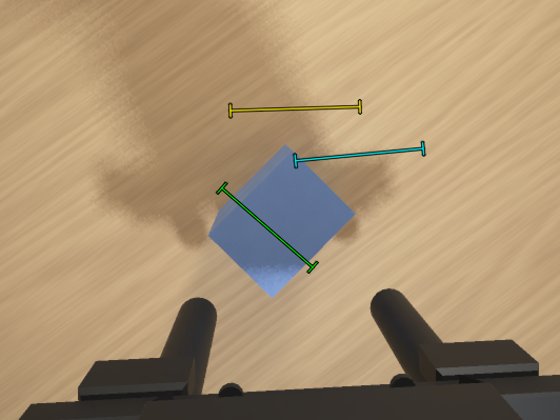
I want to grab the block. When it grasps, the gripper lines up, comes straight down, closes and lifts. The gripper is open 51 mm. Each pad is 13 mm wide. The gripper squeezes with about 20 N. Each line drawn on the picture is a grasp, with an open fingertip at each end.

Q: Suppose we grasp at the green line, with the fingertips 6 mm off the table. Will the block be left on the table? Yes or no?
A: No
